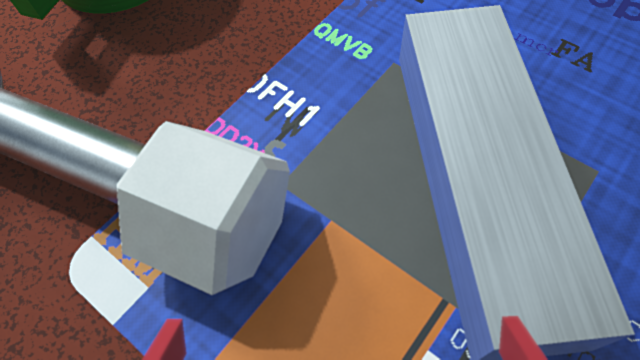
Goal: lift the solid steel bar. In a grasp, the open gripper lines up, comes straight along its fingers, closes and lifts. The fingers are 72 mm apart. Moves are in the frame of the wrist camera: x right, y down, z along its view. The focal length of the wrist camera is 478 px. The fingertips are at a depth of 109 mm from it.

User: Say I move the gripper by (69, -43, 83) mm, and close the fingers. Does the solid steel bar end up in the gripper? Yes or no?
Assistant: Yes
